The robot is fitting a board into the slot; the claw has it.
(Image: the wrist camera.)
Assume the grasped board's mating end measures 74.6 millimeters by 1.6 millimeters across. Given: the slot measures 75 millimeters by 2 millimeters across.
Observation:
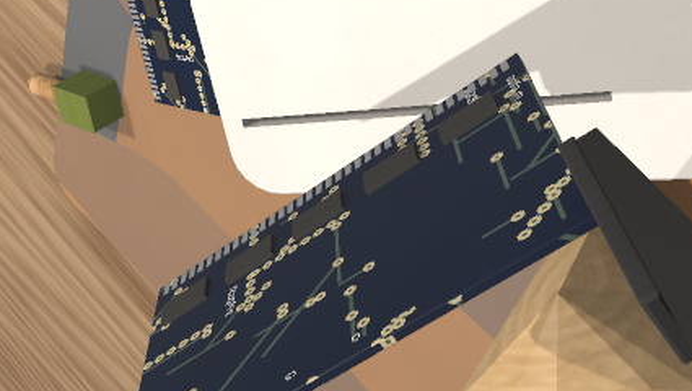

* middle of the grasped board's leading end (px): (327, 182)
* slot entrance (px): (411, 111)
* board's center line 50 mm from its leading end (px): (334, 337)
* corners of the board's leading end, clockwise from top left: (166, 284), (507, 57), (513, 65), (171, 290)
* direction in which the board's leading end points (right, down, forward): [0.10, -0.53, 0.84]
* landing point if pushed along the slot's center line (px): (392, 89)
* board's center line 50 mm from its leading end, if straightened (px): (210, 348)

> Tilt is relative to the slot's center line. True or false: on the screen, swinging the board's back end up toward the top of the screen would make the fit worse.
True

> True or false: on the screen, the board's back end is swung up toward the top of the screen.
True

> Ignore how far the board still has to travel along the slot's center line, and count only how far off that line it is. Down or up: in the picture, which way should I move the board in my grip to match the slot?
down

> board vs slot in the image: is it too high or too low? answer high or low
high

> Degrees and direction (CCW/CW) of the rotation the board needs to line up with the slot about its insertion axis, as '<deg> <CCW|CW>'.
24 CW

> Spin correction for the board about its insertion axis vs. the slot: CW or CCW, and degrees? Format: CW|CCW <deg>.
CW 24

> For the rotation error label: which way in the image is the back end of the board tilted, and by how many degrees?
Right, 20°

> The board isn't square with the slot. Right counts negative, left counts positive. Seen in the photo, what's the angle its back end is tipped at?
-20°
